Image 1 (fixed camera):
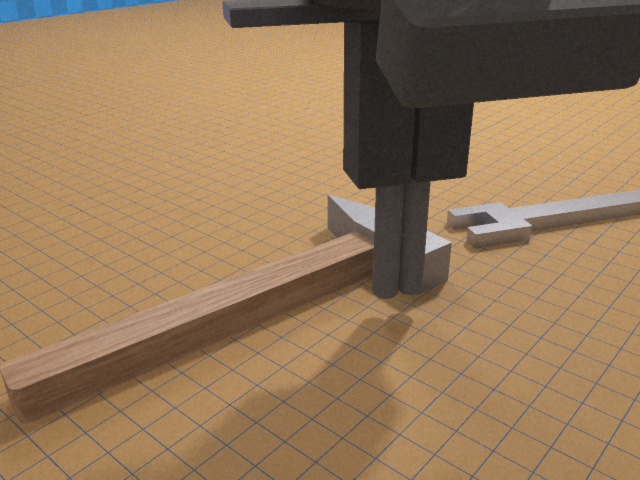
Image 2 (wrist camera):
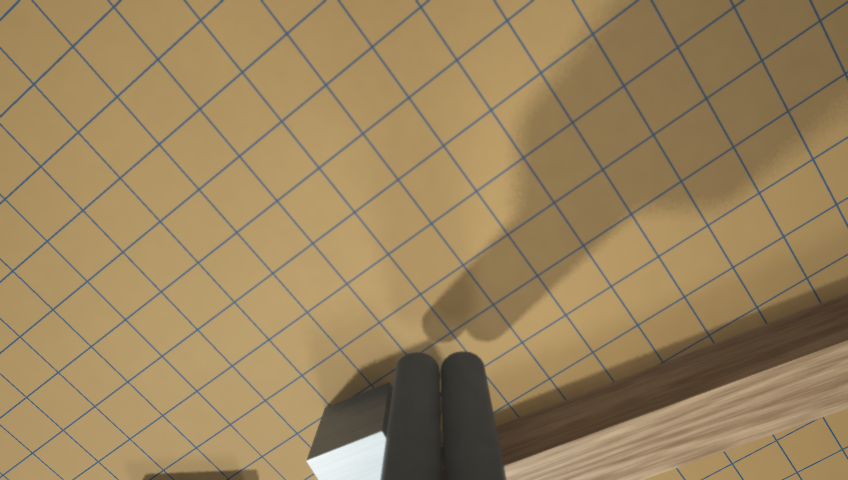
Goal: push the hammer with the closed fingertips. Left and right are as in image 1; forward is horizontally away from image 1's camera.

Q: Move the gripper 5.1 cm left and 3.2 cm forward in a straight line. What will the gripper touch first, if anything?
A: The hammer
